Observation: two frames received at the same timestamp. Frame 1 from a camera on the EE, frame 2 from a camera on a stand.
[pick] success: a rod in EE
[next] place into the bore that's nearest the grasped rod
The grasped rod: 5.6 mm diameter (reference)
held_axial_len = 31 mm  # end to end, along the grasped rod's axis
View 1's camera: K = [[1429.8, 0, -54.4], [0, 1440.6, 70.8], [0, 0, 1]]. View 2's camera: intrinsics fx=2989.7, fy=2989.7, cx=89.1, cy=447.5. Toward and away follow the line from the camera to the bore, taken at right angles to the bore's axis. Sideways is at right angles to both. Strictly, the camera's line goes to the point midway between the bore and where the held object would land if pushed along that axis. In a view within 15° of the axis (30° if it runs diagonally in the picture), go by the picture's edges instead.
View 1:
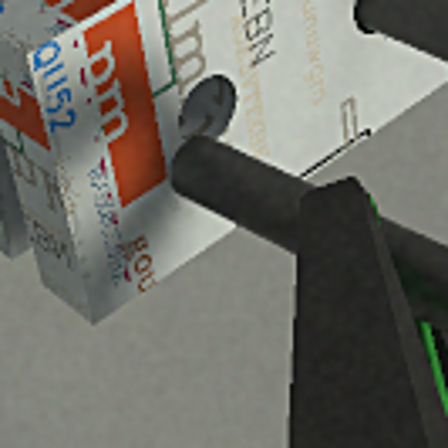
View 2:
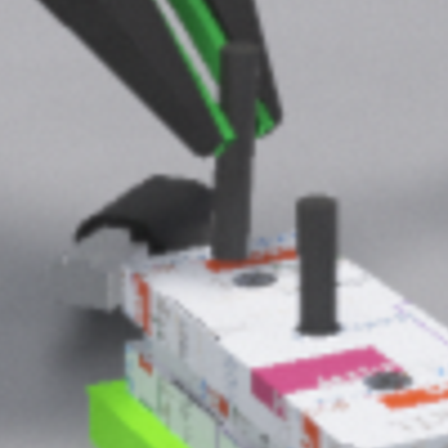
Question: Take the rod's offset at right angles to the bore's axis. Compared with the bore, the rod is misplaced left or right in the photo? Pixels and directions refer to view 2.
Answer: Left
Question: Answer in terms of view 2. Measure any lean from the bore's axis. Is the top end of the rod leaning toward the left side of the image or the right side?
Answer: Right side
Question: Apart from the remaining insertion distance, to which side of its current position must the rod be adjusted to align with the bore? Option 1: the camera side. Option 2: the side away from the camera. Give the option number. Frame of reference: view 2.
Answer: 1
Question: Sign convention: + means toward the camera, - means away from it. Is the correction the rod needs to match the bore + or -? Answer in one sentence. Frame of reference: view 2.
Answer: The correction is +.
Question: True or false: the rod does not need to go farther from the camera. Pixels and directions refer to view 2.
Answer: True
